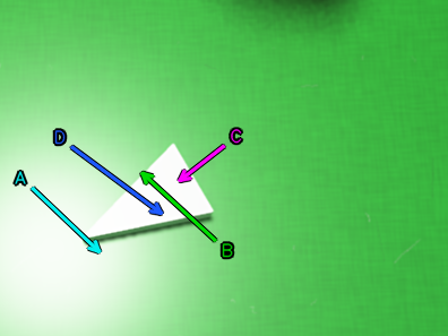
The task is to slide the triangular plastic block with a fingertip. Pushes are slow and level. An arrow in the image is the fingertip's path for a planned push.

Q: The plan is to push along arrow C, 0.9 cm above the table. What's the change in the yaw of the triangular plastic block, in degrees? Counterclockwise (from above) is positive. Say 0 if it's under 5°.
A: 0
